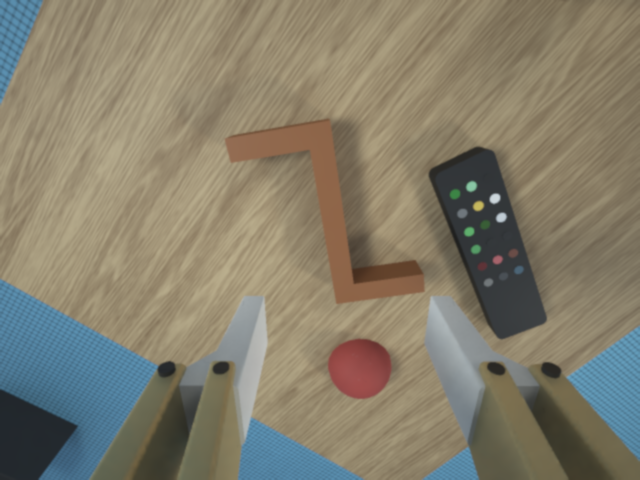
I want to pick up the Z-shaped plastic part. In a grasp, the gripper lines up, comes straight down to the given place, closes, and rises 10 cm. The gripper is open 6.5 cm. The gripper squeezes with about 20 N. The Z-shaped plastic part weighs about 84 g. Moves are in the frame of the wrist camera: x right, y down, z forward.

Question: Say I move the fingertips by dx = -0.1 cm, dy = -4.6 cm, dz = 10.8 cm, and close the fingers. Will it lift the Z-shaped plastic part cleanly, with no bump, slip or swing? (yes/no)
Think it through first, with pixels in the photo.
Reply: Open fingertips: (288, 221) and (378, 221)
Their height above the table: 2.0 cm
Way in: clear.
The fingers overlap it by 0.5 cm from their tips.
Width at the pads: 1.9 cm
Once gripped, the pads press on it head-on.
Weight: about 84 g
Center of mass: (333, 216), 0.1 cm horizontally from the middle of where it's gripped
The pads can hold that.
Answer: yes

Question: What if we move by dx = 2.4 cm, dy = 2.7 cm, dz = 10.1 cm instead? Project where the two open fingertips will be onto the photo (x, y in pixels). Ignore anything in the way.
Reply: (323, 325) and (416, 325)

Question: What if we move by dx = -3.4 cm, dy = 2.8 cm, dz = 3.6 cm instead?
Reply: (209, 358) and (337, 359)

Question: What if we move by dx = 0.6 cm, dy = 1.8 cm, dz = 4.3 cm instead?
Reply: (289, 334) and (411, 335)

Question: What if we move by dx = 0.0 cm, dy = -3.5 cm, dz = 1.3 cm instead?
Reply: (270, 235) and (417, 235)

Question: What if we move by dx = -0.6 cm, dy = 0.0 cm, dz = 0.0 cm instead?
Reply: (250, 320) and (411, 320)

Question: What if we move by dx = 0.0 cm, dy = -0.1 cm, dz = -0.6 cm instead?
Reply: (263, 321) and (431, 321)

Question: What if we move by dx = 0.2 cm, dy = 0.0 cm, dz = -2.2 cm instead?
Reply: (261, 336) and (454, 336)

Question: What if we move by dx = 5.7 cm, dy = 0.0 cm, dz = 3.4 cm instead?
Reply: (390, 304) and (520, 304)
